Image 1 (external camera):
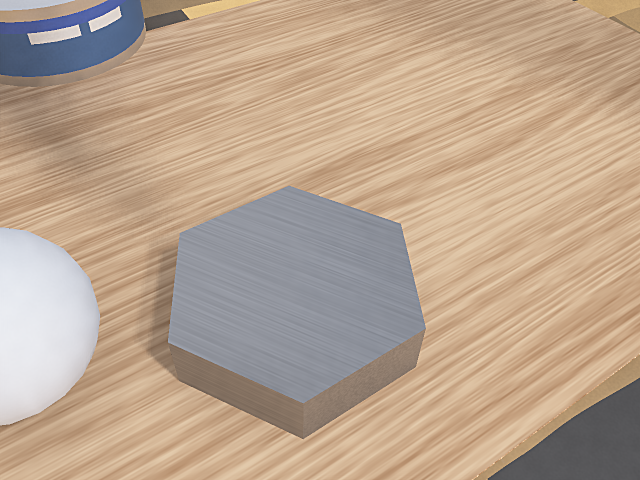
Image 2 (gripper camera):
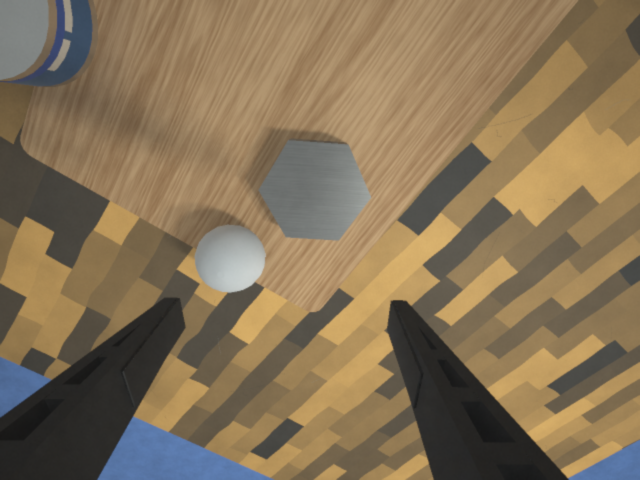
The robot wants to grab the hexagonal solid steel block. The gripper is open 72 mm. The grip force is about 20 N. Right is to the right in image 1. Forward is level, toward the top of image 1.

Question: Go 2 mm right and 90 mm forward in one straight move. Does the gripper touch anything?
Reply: No
